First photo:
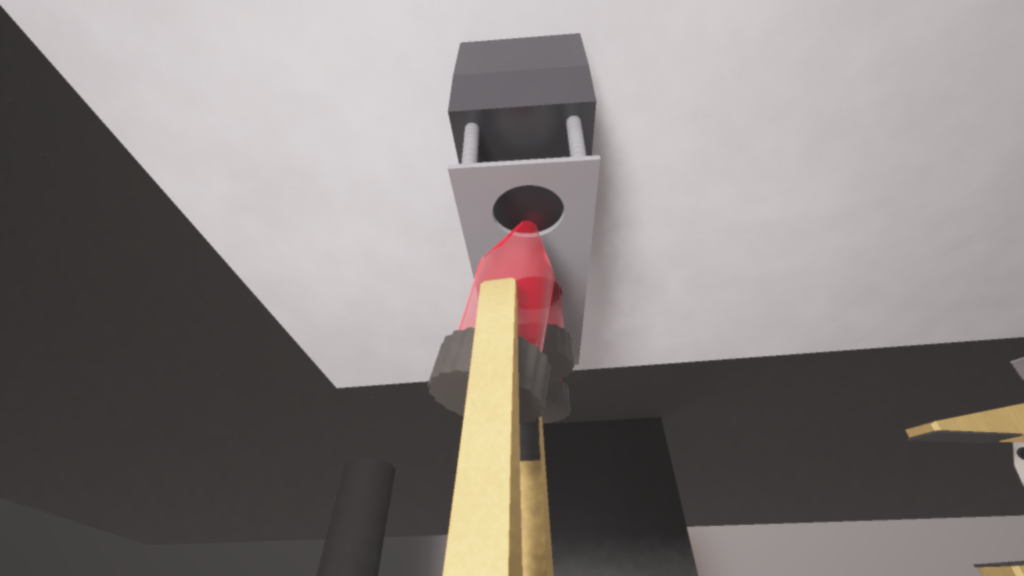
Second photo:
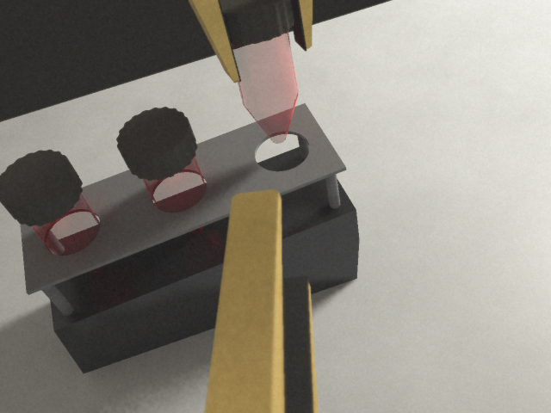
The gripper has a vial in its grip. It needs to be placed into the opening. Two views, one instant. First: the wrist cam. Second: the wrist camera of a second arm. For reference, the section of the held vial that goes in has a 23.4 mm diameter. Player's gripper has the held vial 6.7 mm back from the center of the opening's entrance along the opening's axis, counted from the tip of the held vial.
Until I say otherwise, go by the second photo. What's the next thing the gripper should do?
Tilt the vial's tail end 12° to the near side, pivoting on its tip. Then slide it straight in.
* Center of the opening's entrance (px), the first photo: x=528, y=212
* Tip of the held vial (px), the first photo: x=528, y=227
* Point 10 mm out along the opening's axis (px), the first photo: x=529, y=234
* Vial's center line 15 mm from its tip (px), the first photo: x=519, y=260
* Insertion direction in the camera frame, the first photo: [0.00, -0.81, 0.59]
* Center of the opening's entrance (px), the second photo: x=281, y=150
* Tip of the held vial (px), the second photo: x=278, y=139
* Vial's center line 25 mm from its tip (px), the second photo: x=268, y=88
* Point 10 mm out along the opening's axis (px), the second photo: x=278, y=134
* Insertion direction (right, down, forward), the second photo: [0.17, 0.62, 0.76]
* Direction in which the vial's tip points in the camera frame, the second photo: [0.17, 0.77, 0.62]
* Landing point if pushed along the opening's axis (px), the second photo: x=281, y=150
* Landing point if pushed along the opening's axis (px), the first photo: x=527, y=213
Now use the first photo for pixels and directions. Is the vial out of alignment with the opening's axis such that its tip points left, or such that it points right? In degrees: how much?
11° right
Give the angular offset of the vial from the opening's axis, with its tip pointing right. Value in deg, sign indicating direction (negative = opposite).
11
